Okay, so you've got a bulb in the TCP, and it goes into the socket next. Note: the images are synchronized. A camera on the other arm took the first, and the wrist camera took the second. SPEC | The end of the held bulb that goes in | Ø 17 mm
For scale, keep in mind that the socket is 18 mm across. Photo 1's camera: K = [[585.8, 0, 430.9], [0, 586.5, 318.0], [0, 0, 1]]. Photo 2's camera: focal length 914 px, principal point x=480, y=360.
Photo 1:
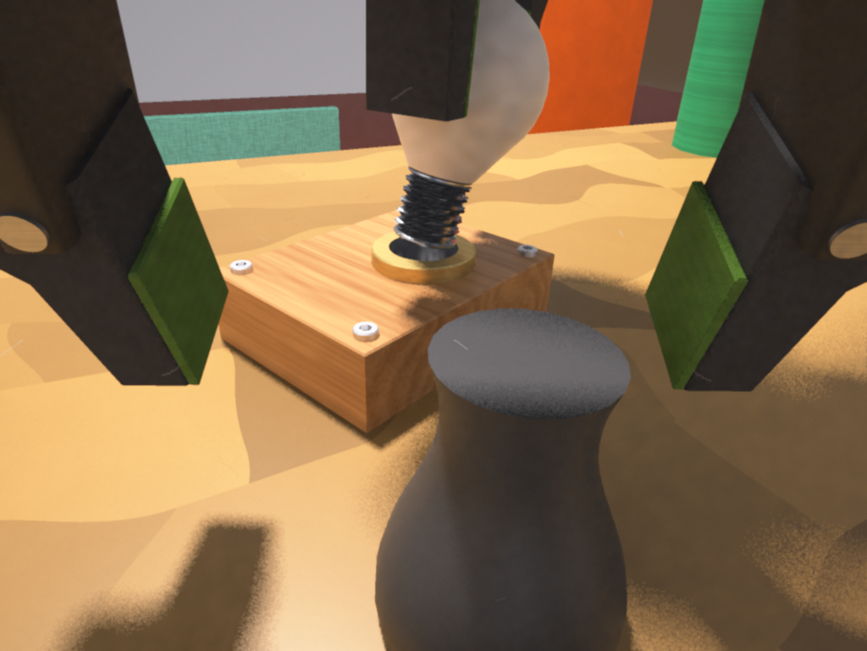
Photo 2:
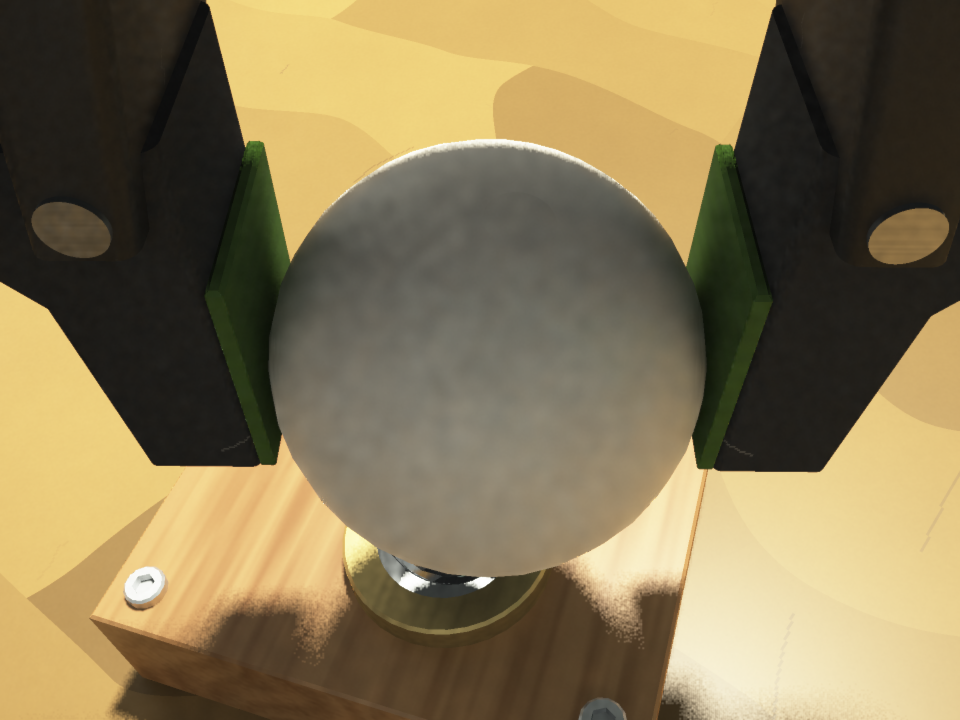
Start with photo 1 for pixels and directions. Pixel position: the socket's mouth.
x=423, y=246

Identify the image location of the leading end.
x=423, y=238

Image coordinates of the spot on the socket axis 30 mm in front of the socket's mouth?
x=426, y=126

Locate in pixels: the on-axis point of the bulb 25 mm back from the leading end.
x=449, y=140

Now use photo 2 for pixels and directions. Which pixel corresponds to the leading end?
x=447, y=522

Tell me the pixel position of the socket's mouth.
x=446, y=532

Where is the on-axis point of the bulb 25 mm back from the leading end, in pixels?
x=469, y=430

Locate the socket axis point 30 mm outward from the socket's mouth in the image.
x=415, y=380

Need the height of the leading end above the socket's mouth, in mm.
2.1 mm

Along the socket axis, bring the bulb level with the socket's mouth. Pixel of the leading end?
x=449, y=530

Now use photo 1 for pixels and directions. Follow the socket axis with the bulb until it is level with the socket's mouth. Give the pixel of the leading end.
x=423, y=246

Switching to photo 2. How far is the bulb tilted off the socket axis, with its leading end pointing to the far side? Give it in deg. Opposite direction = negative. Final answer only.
+12

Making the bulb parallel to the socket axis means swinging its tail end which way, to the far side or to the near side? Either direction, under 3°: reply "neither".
Far side

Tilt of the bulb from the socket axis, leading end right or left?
Left

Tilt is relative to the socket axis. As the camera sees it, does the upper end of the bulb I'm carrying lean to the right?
Yes
